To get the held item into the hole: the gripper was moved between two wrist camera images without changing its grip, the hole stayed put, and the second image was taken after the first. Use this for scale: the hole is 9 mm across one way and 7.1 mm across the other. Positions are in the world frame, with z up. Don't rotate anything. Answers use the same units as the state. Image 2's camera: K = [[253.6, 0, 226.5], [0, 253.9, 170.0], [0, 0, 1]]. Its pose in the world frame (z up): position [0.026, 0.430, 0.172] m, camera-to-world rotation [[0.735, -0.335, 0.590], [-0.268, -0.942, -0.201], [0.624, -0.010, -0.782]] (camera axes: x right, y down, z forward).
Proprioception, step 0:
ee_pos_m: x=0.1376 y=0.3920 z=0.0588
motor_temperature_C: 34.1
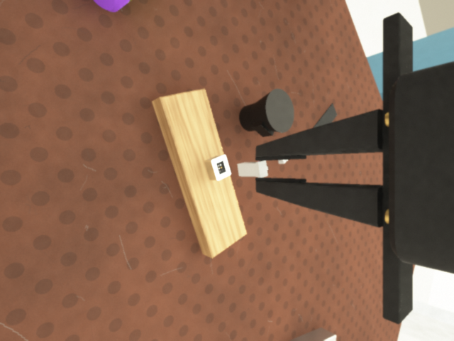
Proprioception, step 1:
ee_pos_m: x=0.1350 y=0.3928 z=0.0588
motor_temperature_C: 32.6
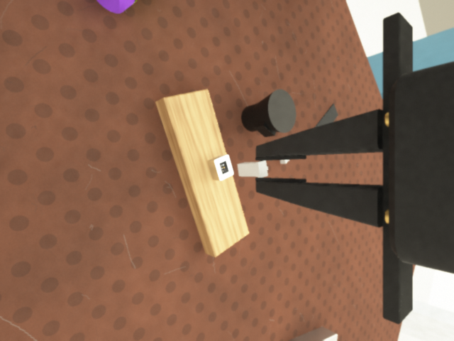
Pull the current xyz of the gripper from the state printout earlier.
x=0.1350 y=0.3928 z=0.0588

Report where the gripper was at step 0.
x=0.1376 y=0.3920 z=0.0588

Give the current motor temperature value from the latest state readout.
32.6 C
